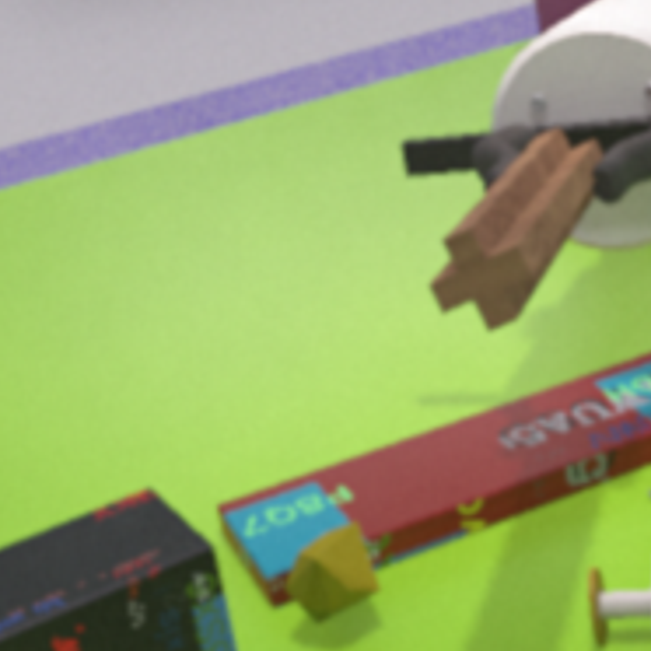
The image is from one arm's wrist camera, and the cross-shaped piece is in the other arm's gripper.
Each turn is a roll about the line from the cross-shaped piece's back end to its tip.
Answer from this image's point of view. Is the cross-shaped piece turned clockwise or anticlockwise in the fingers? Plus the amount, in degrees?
anticlockwise, 18.3 degrees
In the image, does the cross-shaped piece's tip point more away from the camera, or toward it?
toward
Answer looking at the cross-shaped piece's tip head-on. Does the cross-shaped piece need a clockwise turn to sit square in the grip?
yes
